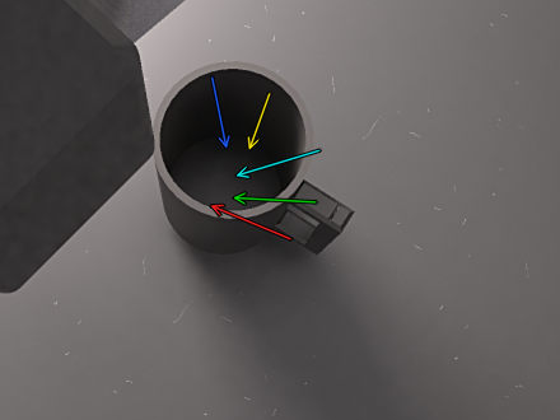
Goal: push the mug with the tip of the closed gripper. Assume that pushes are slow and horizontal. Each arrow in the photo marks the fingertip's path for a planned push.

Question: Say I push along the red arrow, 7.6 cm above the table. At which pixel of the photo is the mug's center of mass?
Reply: [237, 179]

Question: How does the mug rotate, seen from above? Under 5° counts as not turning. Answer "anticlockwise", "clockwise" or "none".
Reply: clockwise
